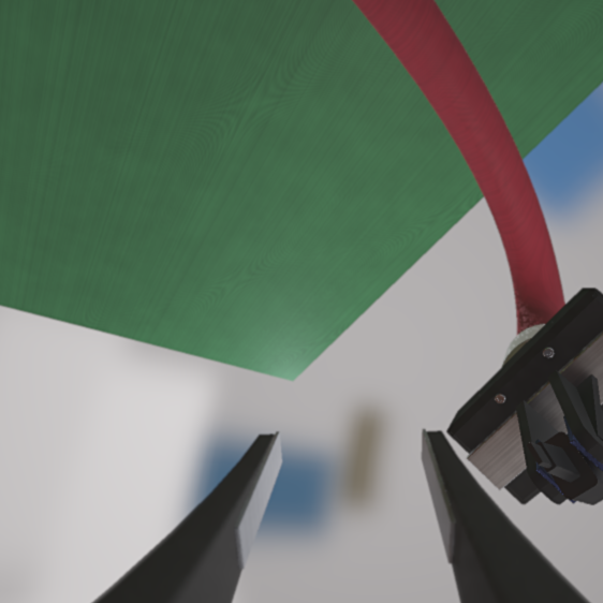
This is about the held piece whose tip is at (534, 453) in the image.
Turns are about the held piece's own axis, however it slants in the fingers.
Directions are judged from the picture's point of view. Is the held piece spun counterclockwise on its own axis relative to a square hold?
No
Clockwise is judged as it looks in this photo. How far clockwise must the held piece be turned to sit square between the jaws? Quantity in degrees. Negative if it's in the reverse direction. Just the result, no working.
-6
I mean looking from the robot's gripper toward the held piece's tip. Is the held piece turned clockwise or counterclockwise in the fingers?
Counterclockwise
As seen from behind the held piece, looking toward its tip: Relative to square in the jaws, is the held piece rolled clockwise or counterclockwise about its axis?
Counterclockwise
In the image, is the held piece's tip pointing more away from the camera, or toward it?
Toward
